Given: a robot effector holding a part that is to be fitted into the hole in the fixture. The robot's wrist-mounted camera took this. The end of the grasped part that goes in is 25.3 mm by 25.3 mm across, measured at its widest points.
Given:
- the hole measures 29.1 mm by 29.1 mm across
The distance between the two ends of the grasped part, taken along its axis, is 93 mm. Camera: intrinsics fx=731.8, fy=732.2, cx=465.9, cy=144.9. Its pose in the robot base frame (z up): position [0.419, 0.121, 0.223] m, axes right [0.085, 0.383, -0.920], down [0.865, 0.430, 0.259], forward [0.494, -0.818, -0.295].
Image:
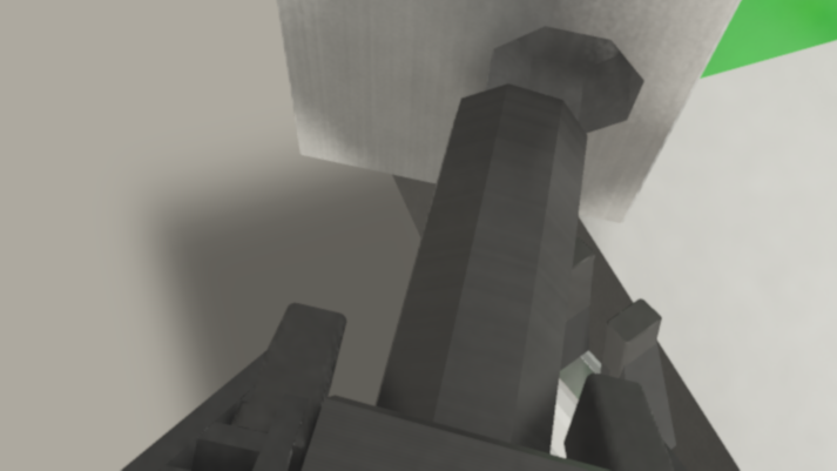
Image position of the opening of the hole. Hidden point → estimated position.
(561, 85)

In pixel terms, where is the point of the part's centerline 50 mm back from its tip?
(469, 372)

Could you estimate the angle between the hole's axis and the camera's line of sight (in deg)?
48 degrees

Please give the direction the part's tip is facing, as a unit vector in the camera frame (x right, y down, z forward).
[0.19, -0.75, 0.63]

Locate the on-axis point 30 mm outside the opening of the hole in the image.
(542, 215)

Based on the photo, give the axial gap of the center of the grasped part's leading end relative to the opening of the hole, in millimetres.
8 mm

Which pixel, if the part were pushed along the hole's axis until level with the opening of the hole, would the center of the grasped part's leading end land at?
(523, 101)

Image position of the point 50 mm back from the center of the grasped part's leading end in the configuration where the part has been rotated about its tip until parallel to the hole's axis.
(470, 378)

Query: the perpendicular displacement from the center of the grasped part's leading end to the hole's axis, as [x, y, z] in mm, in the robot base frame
[-4.7, 6.3, -5.4]

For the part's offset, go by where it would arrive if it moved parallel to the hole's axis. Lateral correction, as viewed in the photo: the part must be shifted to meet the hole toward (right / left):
Right

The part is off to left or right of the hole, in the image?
Left

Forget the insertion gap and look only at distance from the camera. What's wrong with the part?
Too far from the camera.

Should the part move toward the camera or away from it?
toward

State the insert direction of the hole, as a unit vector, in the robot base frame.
[-0.37, -0.75, -0.55]

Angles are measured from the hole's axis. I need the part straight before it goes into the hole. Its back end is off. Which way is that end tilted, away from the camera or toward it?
Toward the camera.

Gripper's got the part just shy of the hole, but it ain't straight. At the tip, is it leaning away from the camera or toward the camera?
Away

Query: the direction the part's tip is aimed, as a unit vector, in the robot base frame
[-0.33, -0.76, -0.56]

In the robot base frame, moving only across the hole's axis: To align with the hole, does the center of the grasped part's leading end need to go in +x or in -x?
-x
